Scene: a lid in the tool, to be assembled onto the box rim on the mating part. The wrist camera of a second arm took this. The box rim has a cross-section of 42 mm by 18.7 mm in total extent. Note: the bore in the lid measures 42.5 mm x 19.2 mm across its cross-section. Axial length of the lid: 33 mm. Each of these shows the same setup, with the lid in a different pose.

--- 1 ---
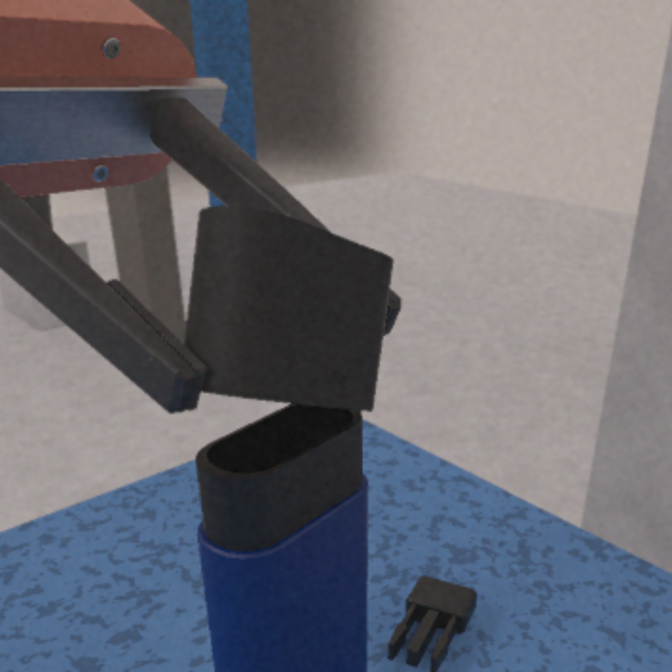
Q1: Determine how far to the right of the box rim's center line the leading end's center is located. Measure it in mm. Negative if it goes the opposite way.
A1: +0.2
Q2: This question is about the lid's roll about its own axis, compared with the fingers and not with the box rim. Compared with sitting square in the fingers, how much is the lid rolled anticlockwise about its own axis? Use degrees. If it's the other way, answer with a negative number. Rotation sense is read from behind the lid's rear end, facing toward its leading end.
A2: +2
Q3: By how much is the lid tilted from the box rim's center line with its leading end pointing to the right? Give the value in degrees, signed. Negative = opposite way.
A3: -10
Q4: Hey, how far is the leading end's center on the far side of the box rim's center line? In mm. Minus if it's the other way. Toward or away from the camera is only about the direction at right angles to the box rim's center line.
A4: -3.6
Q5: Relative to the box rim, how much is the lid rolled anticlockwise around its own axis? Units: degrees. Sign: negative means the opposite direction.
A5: -2
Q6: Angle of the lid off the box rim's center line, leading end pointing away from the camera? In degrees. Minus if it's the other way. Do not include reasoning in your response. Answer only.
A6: -23
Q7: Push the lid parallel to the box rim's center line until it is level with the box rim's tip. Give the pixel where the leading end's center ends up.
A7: (285, 441)
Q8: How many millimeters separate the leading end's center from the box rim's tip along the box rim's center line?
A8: 9.6 mm

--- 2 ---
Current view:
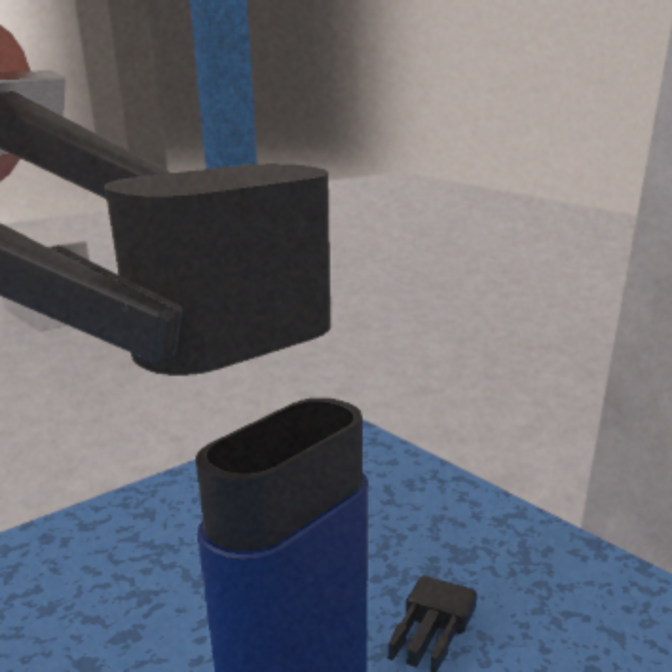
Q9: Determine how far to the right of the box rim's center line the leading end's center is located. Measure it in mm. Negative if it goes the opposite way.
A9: -8.4
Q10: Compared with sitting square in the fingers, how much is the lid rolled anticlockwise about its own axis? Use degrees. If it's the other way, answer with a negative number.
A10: -23
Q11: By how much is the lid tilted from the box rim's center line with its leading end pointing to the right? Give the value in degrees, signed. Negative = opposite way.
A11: 0
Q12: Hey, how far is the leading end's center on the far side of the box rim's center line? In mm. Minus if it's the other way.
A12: +10.0
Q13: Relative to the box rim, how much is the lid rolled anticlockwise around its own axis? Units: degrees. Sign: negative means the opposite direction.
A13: -7
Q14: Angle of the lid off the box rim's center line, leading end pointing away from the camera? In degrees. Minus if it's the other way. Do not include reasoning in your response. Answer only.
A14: 0
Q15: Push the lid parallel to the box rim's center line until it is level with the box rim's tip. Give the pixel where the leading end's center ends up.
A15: (243, 416)
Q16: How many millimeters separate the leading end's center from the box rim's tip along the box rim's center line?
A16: 18.0 mm

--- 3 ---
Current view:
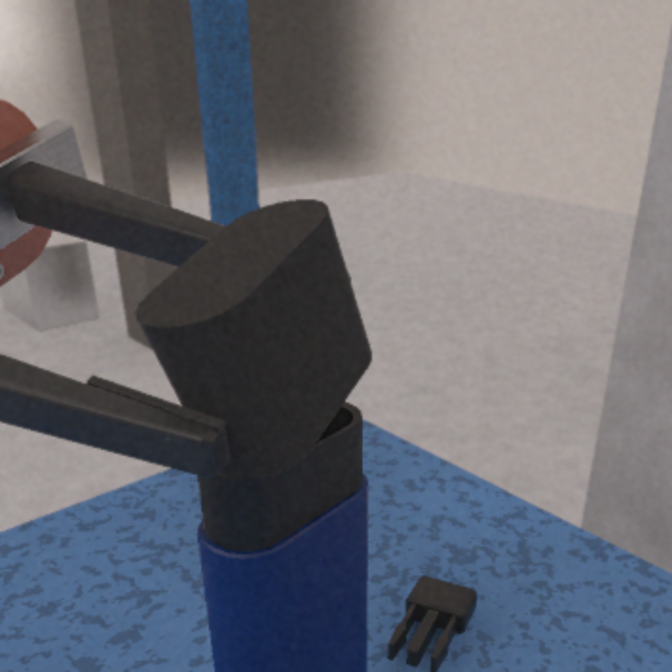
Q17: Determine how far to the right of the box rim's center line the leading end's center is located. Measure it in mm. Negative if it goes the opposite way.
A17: +2.9
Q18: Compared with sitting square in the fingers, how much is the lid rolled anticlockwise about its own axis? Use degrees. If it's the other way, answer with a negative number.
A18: 0
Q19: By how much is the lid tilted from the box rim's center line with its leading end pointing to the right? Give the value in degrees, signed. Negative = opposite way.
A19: +16
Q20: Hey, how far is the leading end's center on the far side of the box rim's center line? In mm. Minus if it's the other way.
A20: -5.0
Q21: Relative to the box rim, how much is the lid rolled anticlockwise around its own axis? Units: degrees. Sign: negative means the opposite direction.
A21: +12
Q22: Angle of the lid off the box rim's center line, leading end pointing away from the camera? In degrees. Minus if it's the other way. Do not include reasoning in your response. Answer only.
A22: +8
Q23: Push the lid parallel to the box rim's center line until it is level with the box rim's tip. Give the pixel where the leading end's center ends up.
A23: (298, 444)
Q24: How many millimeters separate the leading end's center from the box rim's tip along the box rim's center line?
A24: 9.6 mm

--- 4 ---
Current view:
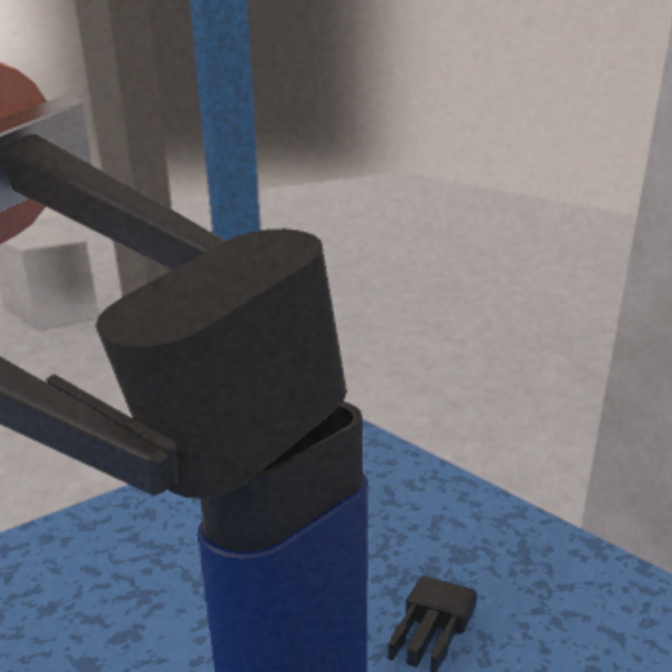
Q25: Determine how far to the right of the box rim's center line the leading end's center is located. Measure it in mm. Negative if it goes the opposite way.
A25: -5.6
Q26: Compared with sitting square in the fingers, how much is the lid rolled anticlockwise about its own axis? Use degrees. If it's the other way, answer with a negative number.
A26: -8
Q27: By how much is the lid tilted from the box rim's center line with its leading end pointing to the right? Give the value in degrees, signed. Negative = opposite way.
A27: +9
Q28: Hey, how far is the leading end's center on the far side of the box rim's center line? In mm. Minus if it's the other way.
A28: -6.0
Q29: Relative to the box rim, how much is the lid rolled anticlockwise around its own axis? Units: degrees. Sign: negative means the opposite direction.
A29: -1
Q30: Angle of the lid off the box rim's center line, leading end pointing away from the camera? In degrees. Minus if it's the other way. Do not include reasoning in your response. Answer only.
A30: +9
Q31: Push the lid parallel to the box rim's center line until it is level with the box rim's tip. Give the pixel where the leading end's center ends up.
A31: (257, 449)
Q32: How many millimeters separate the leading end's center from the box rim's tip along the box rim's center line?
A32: 5.1 mm

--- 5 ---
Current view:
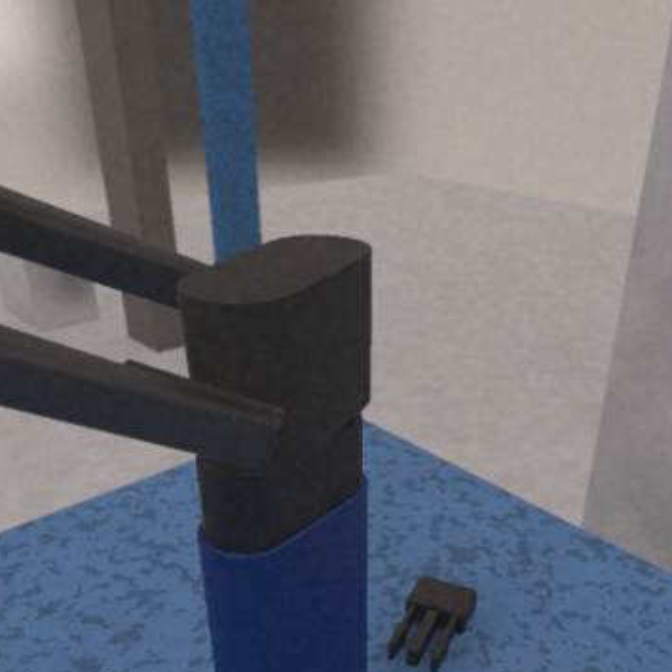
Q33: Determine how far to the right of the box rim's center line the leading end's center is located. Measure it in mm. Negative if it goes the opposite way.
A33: +1.7
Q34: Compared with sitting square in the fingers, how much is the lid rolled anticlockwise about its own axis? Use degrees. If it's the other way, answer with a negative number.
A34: -22
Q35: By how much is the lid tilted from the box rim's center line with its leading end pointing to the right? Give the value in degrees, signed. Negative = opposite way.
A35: +1
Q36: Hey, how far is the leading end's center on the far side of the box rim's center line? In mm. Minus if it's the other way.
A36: -4.5
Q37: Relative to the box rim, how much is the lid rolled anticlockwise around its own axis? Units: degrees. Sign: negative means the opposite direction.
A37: +10
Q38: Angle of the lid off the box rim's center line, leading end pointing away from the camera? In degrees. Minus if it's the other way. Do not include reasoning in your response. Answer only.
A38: +1
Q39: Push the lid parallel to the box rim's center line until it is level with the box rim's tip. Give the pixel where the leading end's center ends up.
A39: (292, 443)
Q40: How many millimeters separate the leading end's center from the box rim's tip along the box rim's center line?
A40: 5.3 mm

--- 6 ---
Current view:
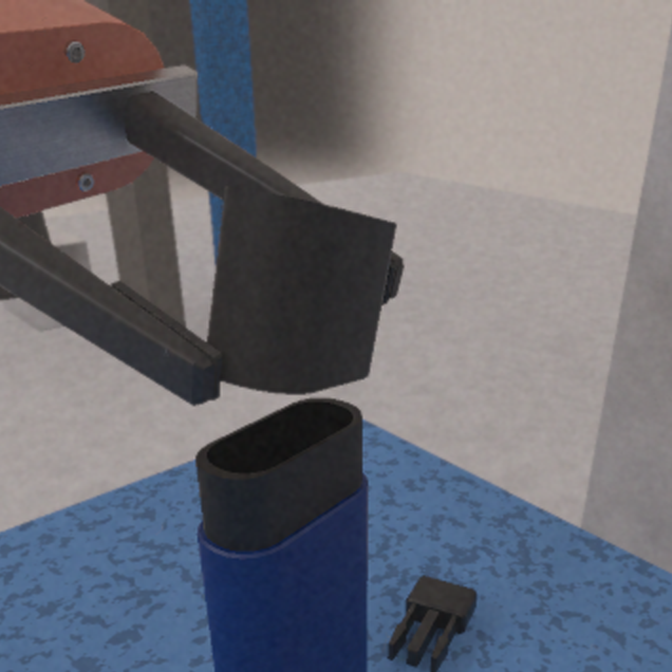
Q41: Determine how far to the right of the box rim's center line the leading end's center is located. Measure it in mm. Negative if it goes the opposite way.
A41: +2.6
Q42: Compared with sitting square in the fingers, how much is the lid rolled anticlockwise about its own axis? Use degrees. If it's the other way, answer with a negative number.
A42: +15
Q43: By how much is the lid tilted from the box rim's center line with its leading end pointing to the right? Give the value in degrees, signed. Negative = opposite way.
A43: -11
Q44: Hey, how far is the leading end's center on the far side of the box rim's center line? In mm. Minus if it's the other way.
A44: -1.9
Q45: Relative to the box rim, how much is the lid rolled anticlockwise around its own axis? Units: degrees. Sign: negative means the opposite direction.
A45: +15
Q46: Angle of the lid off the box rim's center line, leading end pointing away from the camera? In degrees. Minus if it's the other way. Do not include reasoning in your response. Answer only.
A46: -12
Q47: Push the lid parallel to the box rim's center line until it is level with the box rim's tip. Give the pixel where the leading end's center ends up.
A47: (296, 437)
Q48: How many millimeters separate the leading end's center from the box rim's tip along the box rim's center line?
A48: 14.9 mm

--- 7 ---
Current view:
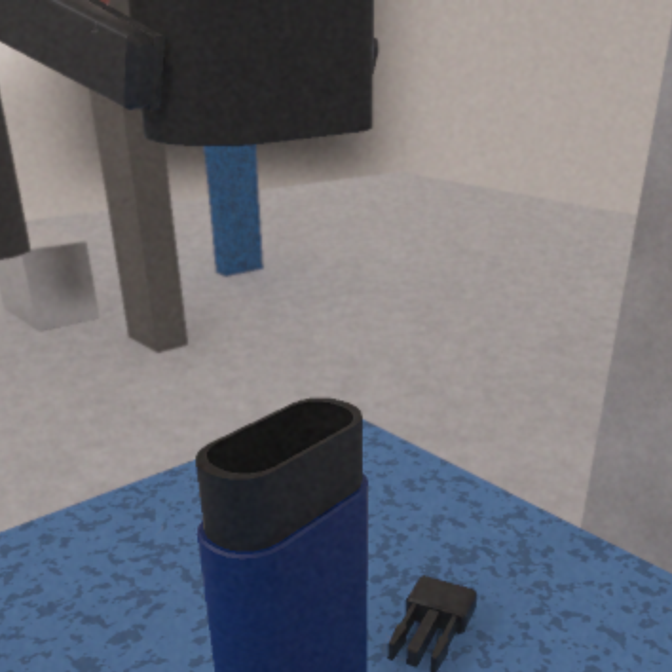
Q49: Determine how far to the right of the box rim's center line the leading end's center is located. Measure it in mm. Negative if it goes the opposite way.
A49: 0.0
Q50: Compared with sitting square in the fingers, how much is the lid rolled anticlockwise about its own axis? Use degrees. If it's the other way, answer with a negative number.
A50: 0
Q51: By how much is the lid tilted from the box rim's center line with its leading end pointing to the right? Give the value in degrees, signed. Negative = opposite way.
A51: 0
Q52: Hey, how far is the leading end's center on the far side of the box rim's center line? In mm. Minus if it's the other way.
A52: 0.0
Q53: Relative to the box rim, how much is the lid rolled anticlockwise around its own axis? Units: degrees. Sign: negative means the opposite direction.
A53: 0
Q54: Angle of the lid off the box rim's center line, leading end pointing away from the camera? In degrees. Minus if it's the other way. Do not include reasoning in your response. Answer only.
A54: 0
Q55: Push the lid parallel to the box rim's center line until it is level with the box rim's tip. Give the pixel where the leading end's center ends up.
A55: (283, 434)
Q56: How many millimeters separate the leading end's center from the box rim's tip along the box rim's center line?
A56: 59.8 mm

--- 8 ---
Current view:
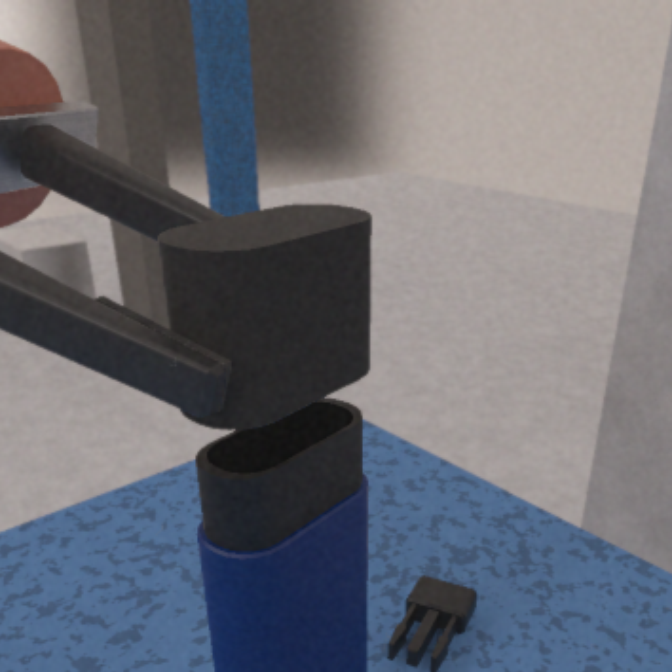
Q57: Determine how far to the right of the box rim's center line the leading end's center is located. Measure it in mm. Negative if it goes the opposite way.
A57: -0.1
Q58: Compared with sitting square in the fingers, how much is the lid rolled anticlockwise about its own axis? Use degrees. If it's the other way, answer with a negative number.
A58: -15
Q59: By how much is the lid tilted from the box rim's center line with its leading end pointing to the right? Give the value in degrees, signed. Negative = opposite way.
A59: 0
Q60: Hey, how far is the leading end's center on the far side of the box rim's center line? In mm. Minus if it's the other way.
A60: 0.0
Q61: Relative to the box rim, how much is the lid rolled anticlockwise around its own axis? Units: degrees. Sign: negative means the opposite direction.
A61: 0
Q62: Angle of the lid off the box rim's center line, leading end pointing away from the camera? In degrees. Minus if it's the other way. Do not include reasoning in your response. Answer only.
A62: 0
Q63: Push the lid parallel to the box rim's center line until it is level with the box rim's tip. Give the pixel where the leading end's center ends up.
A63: (283, 434)
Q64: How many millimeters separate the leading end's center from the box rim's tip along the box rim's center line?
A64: 11.3 mm
